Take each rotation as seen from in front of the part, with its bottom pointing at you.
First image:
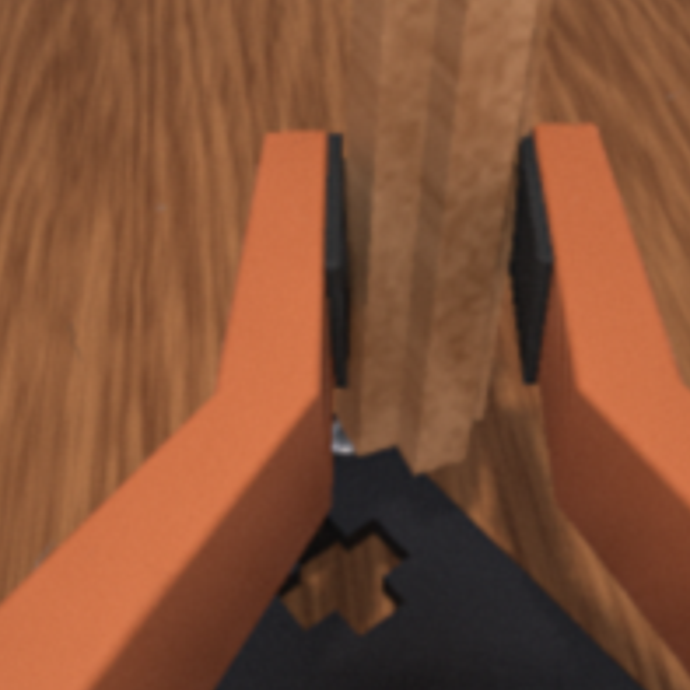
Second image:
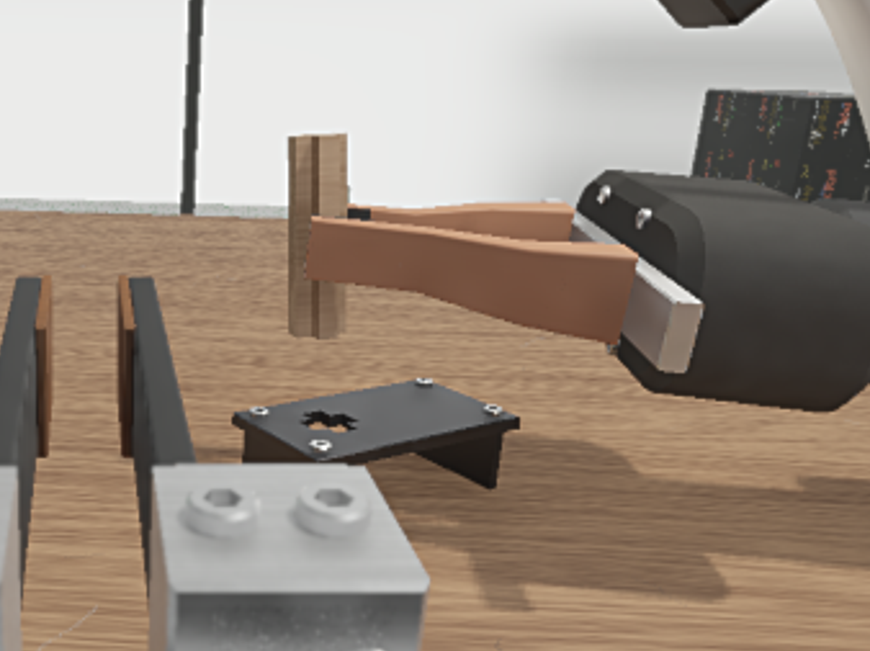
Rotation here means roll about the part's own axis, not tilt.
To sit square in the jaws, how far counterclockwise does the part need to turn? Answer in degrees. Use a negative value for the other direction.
24
